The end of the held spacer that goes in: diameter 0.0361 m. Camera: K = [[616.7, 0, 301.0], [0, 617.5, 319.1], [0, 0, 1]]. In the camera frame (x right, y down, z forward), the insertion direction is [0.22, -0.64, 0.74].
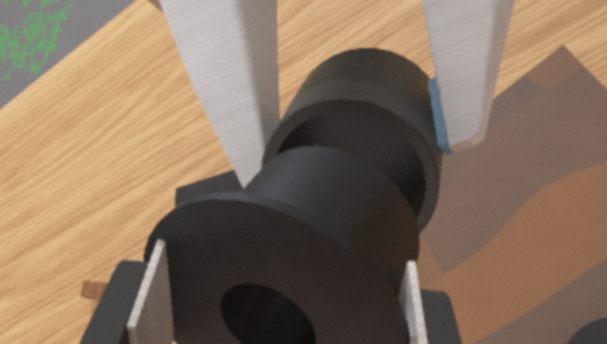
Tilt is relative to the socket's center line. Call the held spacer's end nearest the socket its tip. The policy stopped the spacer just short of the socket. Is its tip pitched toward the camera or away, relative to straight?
Its tip is pitched toward the camera.

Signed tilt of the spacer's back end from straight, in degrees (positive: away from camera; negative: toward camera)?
+6.9°

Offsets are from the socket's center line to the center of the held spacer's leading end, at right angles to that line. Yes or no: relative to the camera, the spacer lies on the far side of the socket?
No

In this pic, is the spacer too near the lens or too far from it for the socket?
Too near

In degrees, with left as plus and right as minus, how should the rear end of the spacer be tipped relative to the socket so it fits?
-10.1°

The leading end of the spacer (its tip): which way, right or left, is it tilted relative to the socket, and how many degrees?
Right, 10.1°

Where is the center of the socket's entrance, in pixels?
(347, 186)

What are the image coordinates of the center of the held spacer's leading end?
(331, 230)

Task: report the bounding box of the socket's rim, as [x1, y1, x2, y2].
[272, 111, 425, 251]

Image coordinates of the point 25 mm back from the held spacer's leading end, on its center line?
(276, 311)

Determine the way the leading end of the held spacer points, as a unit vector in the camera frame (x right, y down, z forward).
[0.41, -0.65, 0.64]

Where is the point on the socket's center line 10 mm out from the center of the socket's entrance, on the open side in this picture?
(340, 207)

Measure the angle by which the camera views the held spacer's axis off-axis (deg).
41.7°

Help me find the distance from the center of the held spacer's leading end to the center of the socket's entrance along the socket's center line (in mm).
32 mm

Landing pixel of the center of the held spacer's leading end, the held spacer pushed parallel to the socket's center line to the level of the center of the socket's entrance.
(355, 158)
